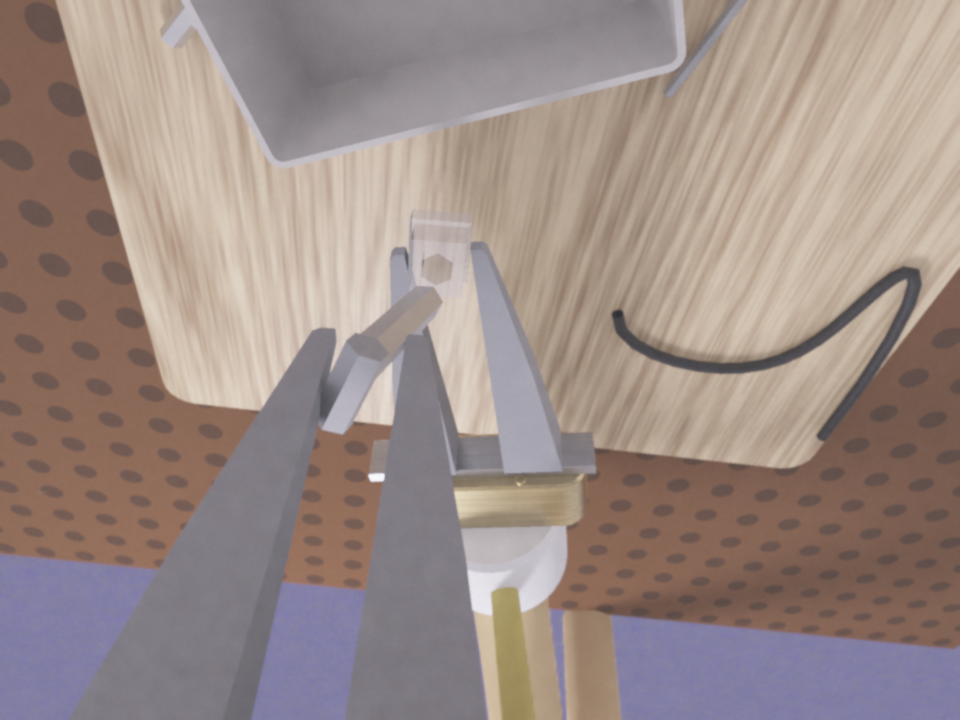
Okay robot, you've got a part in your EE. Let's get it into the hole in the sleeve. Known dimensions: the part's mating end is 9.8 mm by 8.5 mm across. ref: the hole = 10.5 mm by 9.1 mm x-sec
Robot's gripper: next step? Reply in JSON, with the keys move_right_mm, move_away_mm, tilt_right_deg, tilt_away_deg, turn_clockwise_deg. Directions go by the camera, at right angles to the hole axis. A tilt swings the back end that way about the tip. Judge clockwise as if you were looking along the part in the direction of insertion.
{"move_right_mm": 1.4, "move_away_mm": -0.9, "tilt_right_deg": 15, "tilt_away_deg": 5, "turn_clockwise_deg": -23}
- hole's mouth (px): (436, 269)
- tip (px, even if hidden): (426, 300)
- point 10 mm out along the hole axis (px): (434, 283)
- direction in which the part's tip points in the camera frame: [0.24, -0.37, 0.90]
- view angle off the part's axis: 26°
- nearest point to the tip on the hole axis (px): (432, 298)
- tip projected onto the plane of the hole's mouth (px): (431, 271)
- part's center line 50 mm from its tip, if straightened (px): (409, 402)
